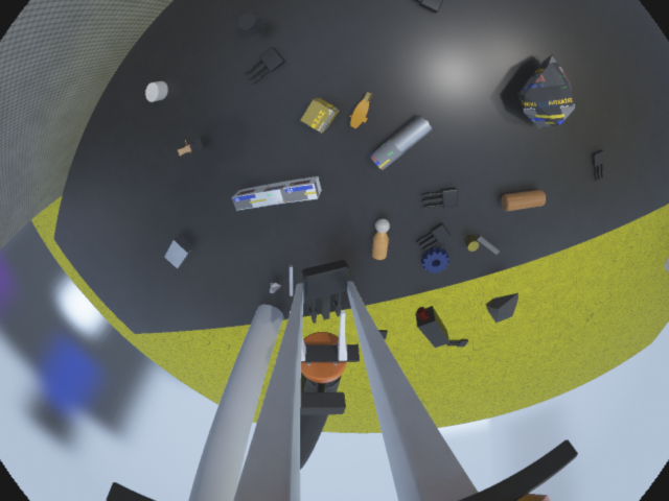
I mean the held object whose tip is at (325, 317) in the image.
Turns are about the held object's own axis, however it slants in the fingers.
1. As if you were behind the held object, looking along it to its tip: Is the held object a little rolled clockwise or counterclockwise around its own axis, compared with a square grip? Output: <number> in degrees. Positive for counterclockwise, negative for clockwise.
16

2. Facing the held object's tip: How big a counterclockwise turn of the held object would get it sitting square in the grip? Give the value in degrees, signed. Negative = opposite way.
16

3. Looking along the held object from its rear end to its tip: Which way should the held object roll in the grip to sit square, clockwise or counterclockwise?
Clockwise

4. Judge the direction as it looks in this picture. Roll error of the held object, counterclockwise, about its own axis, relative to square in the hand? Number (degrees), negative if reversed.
16
